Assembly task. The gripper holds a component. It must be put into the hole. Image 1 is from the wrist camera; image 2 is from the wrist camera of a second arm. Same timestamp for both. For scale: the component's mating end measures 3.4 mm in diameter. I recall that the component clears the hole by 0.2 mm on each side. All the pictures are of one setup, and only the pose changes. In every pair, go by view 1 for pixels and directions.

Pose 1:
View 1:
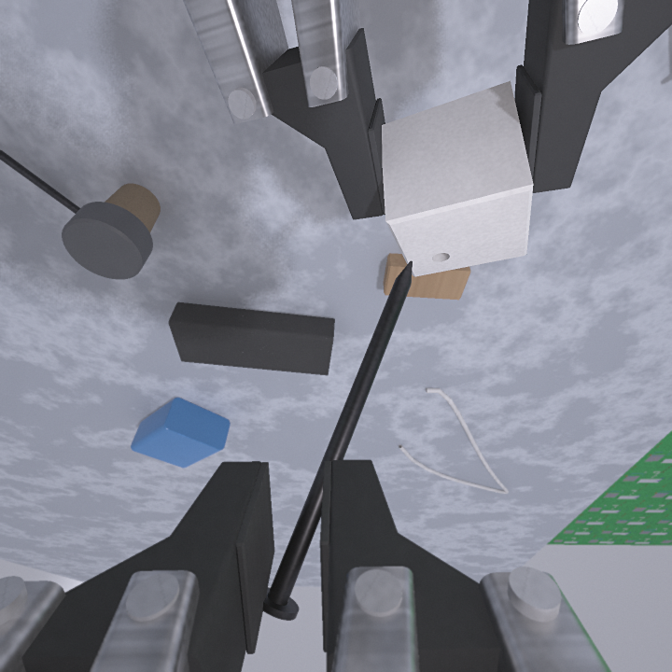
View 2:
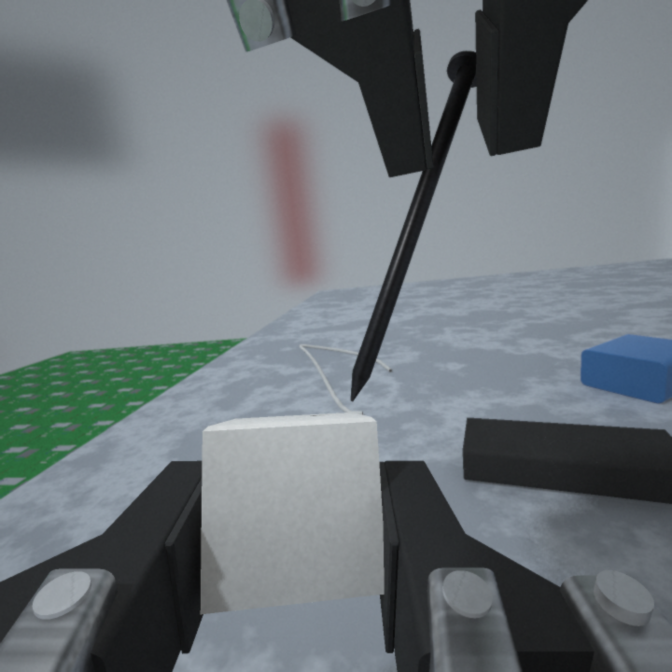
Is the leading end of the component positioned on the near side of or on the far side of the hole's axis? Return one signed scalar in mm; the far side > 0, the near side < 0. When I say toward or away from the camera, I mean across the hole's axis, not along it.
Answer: -4.3
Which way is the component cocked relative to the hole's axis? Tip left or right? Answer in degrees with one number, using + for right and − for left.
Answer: 22
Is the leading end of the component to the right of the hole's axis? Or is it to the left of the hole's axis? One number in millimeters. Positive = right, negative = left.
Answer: -6.1
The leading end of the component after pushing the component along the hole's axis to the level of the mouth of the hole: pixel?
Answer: (410, 251)
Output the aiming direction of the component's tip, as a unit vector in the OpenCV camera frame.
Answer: [0.38, -0.88, 0.30]
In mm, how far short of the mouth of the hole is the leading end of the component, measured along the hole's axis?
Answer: 2.4 mm

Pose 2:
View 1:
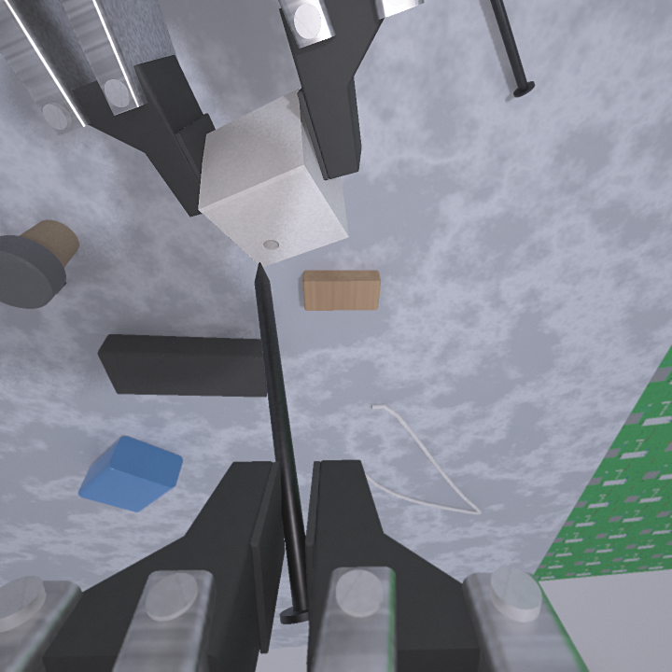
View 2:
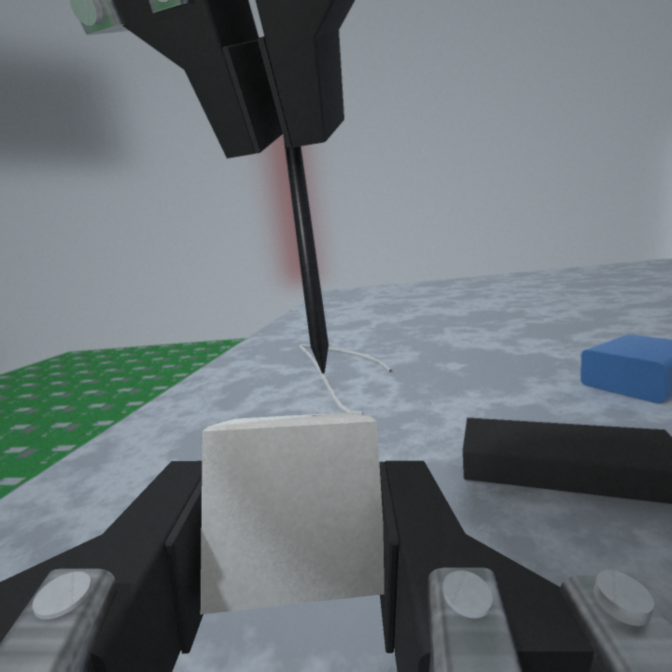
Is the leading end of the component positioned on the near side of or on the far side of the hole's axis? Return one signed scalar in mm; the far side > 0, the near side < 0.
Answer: -2.9
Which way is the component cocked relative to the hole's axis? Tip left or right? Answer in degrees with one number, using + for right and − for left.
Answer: -6
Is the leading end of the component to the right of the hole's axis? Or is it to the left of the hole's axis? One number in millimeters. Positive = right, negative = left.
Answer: -2.7
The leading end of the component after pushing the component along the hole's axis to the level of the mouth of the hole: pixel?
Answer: (259, 236)
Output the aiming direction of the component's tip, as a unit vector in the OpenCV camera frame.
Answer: [-0.20, -0.89, 0.41]
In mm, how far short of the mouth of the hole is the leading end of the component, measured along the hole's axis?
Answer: 7.6 mm
